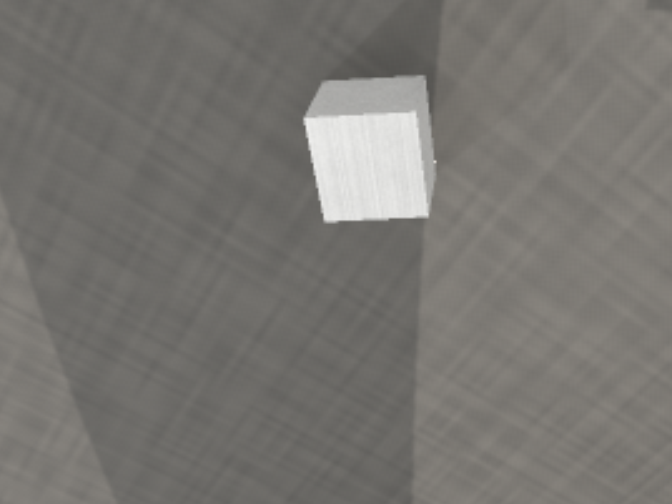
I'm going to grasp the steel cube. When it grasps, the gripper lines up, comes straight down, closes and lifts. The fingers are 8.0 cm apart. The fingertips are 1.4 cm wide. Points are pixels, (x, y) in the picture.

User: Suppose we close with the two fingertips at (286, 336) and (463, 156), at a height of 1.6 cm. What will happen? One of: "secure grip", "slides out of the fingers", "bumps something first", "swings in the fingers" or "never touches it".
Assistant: slides out of the fingers
